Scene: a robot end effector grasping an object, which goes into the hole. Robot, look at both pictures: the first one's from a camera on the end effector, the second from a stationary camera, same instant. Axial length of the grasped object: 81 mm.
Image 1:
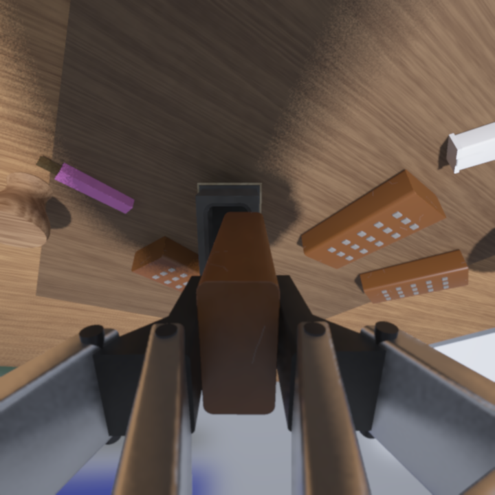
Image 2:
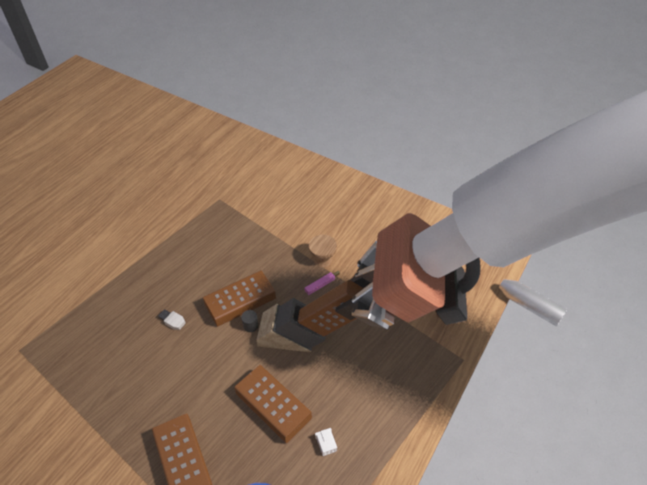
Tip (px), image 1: (243, 250)
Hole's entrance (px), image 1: (228, 244)
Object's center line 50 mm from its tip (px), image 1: (241, 296)
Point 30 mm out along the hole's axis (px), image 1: (225, 266)
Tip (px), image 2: (312, 322)
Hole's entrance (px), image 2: (309, 319)
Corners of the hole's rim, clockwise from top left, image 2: (296, 303), (324, 318), (322, 334), (293, 319)
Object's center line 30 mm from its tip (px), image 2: (329, 312)
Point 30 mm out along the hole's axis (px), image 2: (325, 309)
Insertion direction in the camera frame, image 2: [-0.63, 0.44, 0.64]
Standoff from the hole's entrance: 7.8 mm
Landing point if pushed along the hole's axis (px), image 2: (308, 325)
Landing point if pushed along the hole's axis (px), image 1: (243, 245)
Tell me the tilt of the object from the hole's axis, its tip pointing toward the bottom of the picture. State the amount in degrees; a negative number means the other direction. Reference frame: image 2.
0
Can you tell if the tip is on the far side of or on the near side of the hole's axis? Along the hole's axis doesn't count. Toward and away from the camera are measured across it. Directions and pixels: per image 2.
Near side
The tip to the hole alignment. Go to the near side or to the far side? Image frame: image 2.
Far side
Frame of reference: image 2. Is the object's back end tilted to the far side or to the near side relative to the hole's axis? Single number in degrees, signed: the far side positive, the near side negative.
+1
